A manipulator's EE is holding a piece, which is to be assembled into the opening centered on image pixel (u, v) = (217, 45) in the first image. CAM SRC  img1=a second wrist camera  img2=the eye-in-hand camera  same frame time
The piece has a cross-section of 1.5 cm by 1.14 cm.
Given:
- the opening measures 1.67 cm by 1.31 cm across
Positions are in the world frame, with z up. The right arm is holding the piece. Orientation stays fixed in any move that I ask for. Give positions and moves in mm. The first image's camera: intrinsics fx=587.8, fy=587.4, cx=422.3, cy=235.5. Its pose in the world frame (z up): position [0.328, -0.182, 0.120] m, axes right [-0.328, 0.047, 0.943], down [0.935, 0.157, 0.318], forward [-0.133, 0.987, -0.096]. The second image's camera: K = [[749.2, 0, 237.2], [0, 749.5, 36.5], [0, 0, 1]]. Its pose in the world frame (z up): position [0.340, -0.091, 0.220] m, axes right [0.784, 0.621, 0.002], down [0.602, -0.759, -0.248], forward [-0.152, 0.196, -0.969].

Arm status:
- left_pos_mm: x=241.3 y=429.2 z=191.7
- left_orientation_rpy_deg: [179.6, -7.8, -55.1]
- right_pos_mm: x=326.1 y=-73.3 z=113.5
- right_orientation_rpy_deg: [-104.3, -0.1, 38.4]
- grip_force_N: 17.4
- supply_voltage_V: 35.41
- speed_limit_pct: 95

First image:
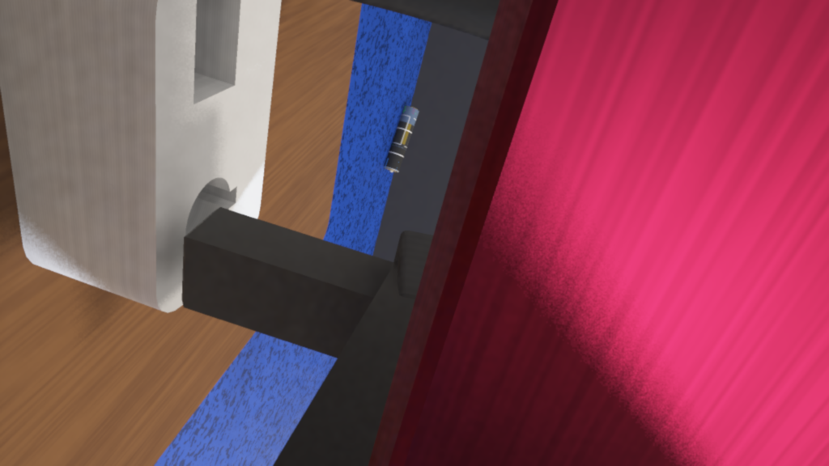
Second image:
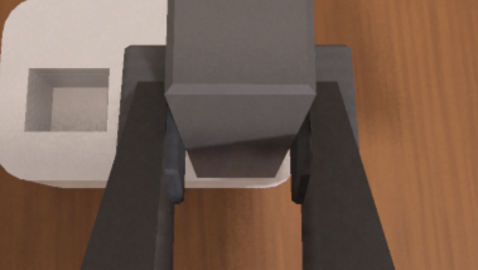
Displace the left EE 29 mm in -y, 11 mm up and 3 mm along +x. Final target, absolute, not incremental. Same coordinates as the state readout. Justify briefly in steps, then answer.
Now at x=241.3 y=429.2 z=191.7
Move by x=3.0 y=-29.0 z=11.0
x: 241.3 + 3.0 = 244.3
y: 429.2 - 29.0 = 400.2
z: 191.7 + 11.0 = 202.7
So: x=244.3 y=400.2 z=202.7

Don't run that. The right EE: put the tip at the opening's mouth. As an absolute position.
x=292.7 y=-86.6 z=109.4
